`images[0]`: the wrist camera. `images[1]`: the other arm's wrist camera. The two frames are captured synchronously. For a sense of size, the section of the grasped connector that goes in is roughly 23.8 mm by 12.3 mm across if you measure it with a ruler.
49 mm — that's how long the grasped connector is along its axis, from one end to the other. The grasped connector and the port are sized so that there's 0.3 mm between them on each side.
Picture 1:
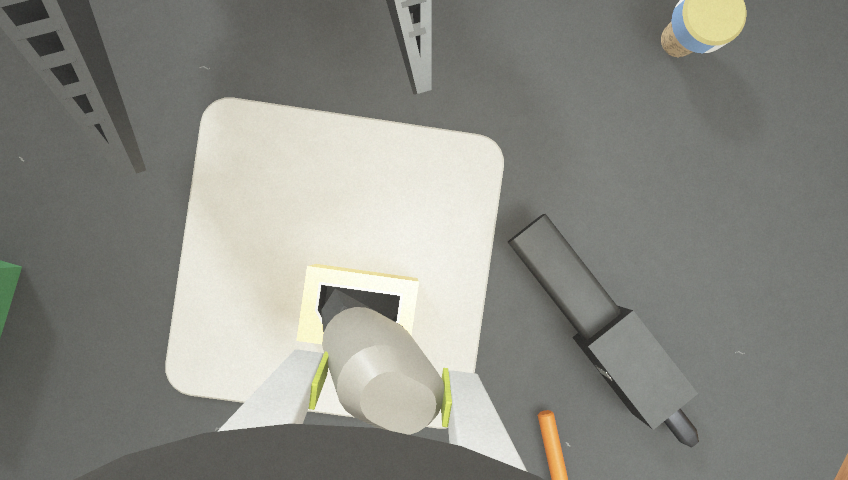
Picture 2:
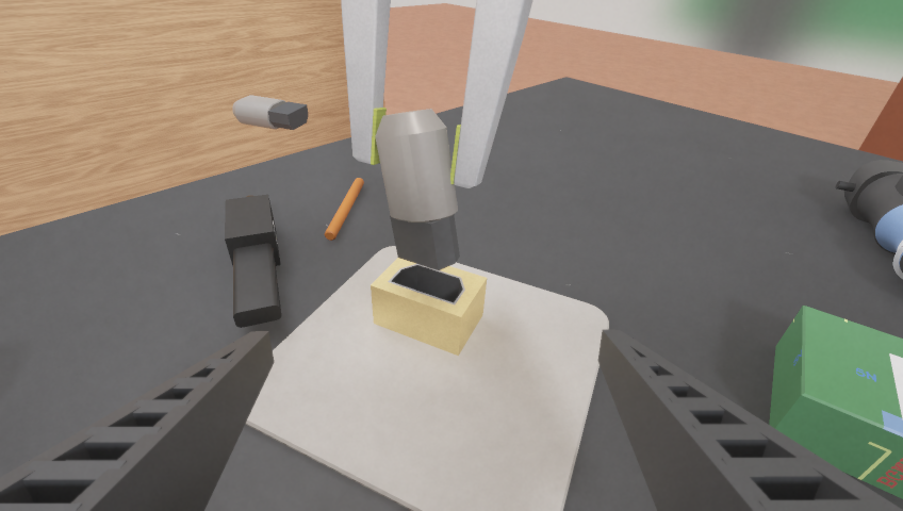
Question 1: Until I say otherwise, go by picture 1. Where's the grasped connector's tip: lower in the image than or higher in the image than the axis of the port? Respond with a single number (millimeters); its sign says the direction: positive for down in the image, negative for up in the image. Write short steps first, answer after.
Leading end at (358, 324), port at (357, 311)
Gap along the axis ≈ 7.8 mm
Pushed straight in, it lands at (360, 321)
Its miss has a component of 10.0 px down in the image
Scale that way ≈ 3.26 px/mm
Offset = 10.0 / 3.26 = 3.1 mm
Answer: +3.1
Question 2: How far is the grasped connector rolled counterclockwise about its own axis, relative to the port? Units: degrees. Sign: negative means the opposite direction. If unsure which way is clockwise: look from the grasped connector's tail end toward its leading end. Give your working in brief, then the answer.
Across its leading end, its midline runs from (346, 342) to (369, 307)
Matched to the port, that would run from (354, 344) to (361, 304)
So it's rolled about 24° clockwise
Answer: -24
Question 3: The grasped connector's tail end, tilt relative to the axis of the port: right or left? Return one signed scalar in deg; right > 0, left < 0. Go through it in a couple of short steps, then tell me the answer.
Leading end at (358, 324)
30 mm back along its center line: (379, 366)
If it were straight, that would be at (348, 342)
The difference has a component of 31.1 px right
At about 4.12 px/mm, that's 31.1 / 4.12 = 7.5 mm
Its tail end leans asin(7.5 / 30) = 14° that way, so its leading end points left
Answer: +14
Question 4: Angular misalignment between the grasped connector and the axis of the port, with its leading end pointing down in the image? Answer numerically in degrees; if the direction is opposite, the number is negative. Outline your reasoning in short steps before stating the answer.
Leading end at (358, 324)
30 mm back along its center line: (379, 366)
If it were straight, that would be at (348, 342)
The difference has a component of 25.9 px down in the image
At about 4.11 px/mm, that's 25.9 / 4.11 = 6.3 mm
Its tail end leans asin(6.3 / 30) = 12° that way, so its leading end points up in the image
Answer: -12
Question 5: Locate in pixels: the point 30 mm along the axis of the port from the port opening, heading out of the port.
(348, 325)
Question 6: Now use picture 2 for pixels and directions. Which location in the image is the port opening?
(429, 281)
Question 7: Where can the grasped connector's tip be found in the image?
(431, 258)
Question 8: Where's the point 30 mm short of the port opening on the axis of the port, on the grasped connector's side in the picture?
(431, 207)
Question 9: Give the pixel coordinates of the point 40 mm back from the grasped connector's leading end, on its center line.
(411, 142)
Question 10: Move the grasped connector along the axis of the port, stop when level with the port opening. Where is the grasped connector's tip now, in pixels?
(430, 276)
